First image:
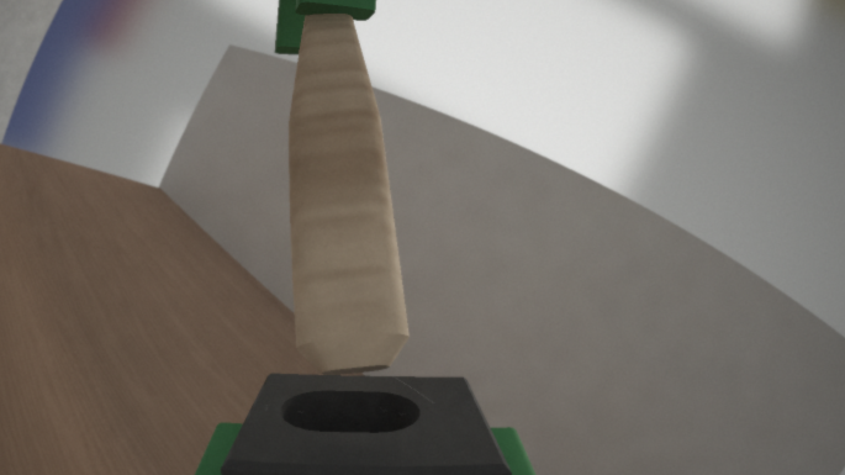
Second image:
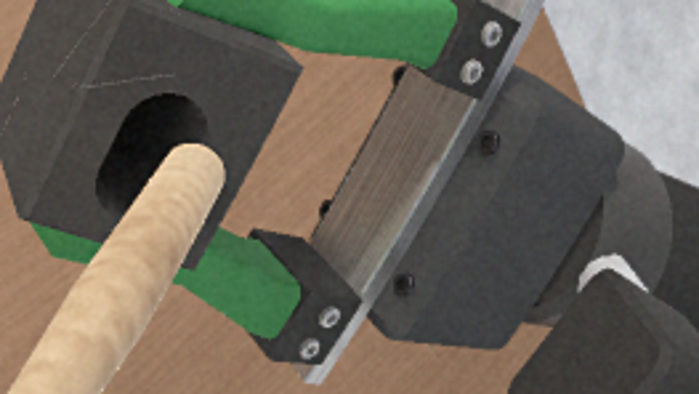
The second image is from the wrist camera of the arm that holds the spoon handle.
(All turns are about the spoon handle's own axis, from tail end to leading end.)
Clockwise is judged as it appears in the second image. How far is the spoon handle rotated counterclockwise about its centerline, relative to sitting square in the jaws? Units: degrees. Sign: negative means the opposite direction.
-21

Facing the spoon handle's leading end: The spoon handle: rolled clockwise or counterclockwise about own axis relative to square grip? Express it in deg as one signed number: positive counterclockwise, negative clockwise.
21

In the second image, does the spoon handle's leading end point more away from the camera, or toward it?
Away

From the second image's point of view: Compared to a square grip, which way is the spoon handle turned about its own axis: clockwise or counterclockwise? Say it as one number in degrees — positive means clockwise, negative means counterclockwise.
21
